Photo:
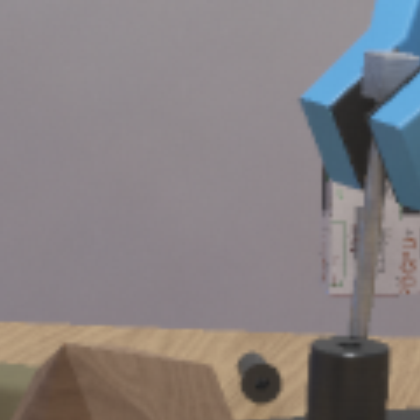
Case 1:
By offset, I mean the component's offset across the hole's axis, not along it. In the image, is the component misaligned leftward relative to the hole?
No
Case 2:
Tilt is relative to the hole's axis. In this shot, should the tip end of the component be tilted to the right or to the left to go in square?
It should be tilted to the right.
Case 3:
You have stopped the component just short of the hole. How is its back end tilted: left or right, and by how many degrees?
Right, 3°
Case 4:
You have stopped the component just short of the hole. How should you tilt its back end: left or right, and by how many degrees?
Left, 3°
